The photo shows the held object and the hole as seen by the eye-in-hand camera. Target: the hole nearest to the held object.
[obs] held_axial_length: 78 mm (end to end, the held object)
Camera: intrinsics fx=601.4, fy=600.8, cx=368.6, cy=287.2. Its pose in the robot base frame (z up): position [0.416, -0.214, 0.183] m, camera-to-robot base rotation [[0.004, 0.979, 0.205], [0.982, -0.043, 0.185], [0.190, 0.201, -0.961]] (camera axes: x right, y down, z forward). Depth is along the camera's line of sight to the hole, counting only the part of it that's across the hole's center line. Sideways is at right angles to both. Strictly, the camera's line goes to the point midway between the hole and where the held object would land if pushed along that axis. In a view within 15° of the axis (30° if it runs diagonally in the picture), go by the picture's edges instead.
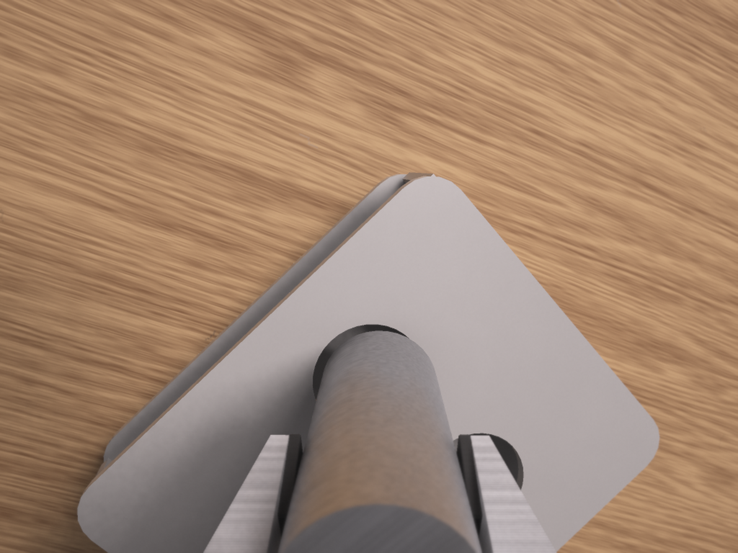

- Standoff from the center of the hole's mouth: 4.3 mm
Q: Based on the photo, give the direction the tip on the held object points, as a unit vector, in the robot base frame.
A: [-0.02, 0.21, -0.98]
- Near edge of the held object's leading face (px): [352, 336]
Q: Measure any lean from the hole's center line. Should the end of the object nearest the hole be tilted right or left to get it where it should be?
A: left
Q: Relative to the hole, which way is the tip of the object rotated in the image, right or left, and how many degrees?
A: Right, 11.0 degrees
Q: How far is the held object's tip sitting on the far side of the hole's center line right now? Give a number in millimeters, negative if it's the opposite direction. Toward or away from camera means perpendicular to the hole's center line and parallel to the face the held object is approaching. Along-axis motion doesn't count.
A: 1.2
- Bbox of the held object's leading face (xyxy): [322, 331, 437, 438]
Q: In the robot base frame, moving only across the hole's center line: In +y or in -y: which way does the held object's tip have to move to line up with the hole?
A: -y
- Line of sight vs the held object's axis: 22.1°
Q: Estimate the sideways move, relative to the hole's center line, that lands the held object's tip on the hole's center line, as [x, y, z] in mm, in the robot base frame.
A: [-0.4, -1.8, 0.0]
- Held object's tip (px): [379, 386]
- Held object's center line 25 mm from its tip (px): [379, 428]
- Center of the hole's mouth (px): [369, 379]
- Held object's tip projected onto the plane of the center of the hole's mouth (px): [376, 380]
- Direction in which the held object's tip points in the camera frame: [0.02, -0.22, 0.97]
